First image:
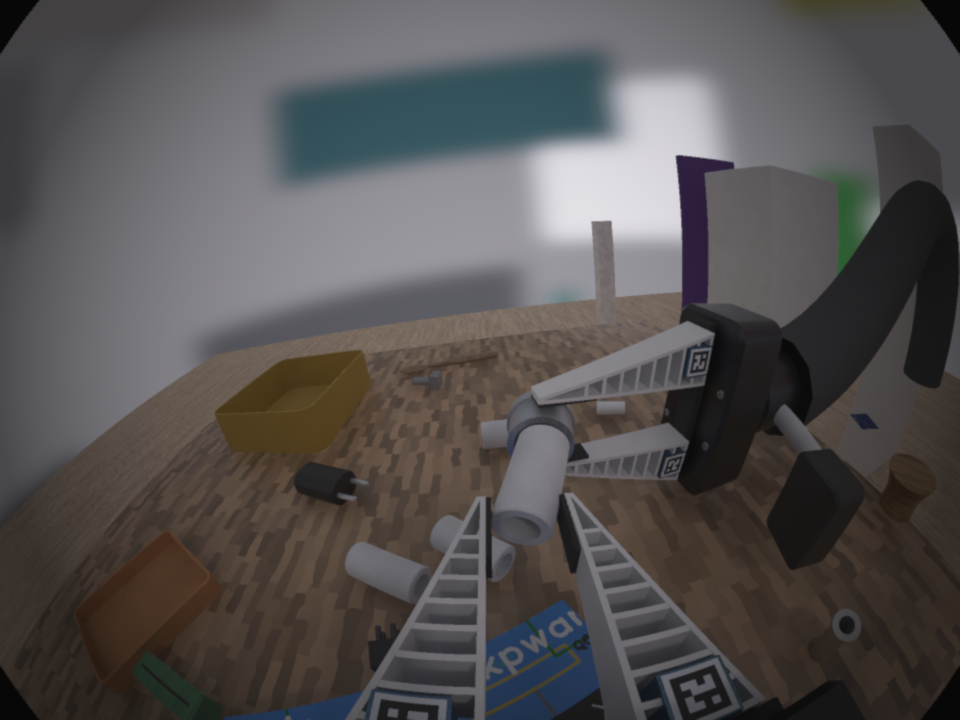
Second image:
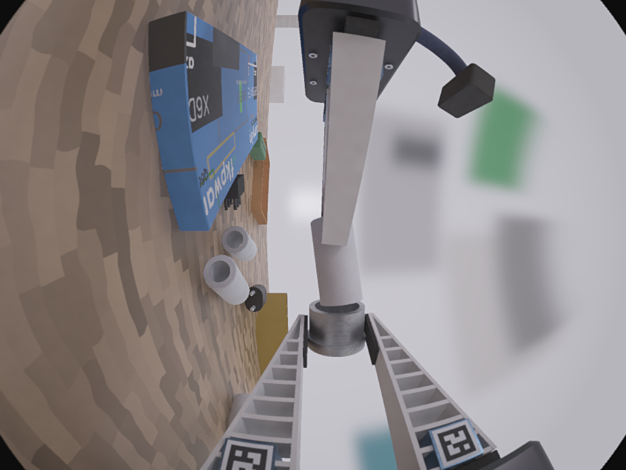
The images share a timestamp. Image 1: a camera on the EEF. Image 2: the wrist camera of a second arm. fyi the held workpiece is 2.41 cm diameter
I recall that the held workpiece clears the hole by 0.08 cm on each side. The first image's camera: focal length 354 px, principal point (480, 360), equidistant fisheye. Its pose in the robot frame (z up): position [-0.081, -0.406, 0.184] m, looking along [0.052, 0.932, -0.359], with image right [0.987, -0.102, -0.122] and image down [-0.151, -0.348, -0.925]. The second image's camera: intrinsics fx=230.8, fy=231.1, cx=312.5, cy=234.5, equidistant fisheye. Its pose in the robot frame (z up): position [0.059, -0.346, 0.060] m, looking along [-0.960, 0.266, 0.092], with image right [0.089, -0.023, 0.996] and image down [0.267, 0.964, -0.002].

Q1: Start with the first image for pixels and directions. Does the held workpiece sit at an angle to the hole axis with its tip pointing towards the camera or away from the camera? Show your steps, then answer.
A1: If it were straight, the held workpiece would be seen about 36° from end-on
It's seen about 43° from end-on
Its back end leans 43 - 36 = 7° away from the camera, so its tip points towards the camera
=> towards
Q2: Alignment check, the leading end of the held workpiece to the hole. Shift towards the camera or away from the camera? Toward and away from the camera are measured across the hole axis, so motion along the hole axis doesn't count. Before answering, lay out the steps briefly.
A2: The first image: tip at (543, 445), hole at (540, 445)
The second image: tip at (341, 301), hole at (337, 305)
Let g be the gap along the axis, d the offset away from the first image's camera, and s the offset to the right in the first image
s ≈ 1.3 mm
In the first image it looks -0.3 mm out along the axis: 0.59 g + 0.81 d - 0.01 s = -0.3
In the second image it looks 2.2 mm out along the axis: 0.95 g - 0.05 d - 0.31 s = 2.2
Solving: g = 2.6 mm, d = -2.3 mm
=> away
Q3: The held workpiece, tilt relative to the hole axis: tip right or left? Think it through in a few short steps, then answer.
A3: Tip at (543, 445)
30 mm back along its center line: (530, 494)
If it were straight, that would be at (543, 489)
The difference has a component of 13.0 px left
At about 2.54 px/mm, that's 13.0 / 2.54 = 5.1 mm
Its back end leans asin(5.1 / 30) = 10° that way, so its tip points right
=> right
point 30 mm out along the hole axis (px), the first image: (540, 489)
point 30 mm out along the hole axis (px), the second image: (338, 253)
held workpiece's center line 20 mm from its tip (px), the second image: (337, 266)
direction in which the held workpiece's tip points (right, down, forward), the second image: [0.12, 0.98, -0.15]
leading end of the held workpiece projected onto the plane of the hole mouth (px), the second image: (341, 306)
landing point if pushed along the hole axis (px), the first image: (543, 441)
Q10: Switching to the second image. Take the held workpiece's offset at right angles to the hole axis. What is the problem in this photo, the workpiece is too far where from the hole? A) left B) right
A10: B
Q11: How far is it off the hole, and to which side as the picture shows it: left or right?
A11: 2.5 mm to the right
